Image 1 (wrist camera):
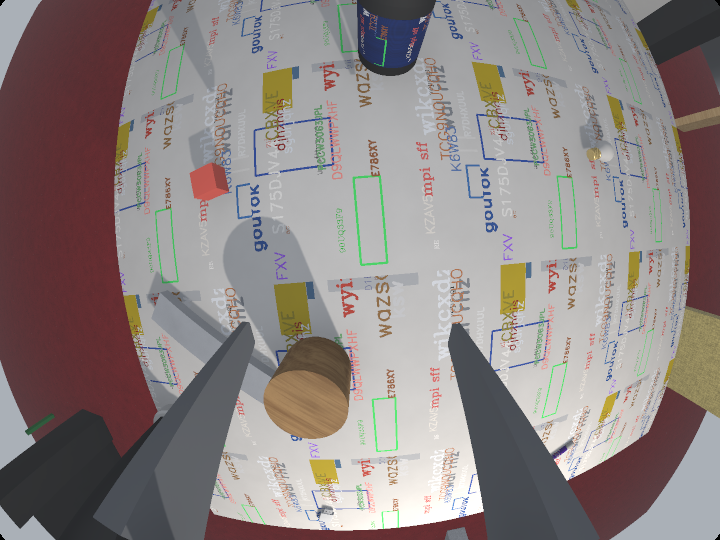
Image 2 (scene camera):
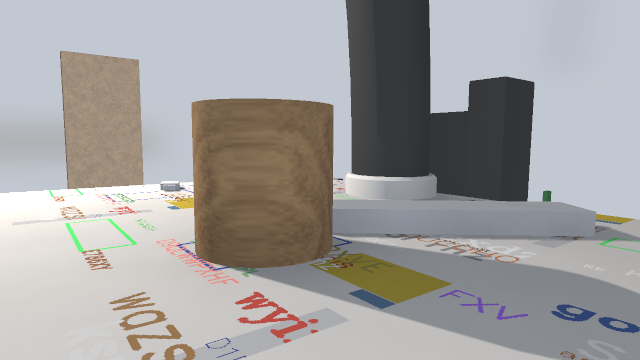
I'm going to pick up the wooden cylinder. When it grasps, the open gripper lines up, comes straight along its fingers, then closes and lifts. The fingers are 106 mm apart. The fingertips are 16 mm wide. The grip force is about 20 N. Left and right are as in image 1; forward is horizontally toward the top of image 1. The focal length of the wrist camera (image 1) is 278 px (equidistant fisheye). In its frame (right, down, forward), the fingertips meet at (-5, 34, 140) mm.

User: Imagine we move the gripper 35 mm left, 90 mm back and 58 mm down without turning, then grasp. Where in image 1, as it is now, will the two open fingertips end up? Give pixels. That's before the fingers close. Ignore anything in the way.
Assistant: (253, 403) and (376, 410)

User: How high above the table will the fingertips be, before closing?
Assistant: 53 mm

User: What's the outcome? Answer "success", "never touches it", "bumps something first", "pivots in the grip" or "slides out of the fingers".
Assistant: success

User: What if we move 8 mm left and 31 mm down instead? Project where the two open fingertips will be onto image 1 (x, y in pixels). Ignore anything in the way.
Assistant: (259, 315) and (424, 317)

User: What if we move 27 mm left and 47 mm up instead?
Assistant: (161, 361) and (415, 379)

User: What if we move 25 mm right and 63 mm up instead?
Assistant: (252, 400) and (558, 385)

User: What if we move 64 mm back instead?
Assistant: (266, 425) and (437, 427)

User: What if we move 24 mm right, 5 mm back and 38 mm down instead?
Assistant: (308, 321) and (466, 320)

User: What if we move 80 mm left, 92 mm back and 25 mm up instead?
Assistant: (161, 453) and (305, 486)

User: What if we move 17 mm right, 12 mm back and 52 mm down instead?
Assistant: (302, 323) and (449, 323)
